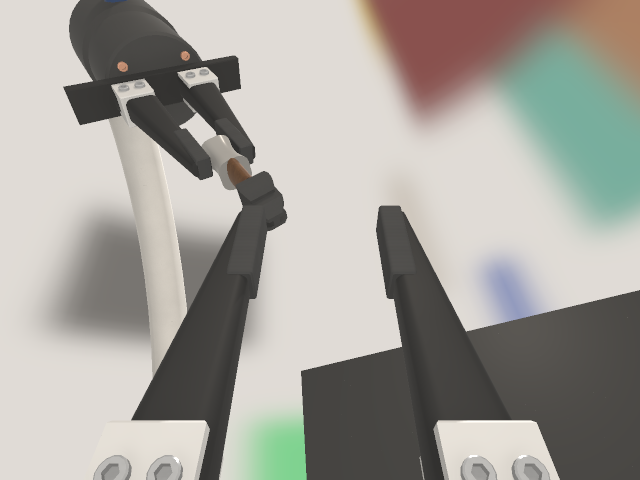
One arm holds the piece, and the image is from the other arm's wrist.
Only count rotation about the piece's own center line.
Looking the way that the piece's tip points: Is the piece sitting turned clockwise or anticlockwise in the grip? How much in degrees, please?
Clockwise, 10°
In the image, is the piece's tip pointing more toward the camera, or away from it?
Toward
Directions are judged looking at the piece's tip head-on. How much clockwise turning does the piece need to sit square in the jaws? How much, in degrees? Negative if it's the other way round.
10
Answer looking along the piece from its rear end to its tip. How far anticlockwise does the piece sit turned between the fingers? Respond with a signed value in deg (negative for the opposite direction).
-10
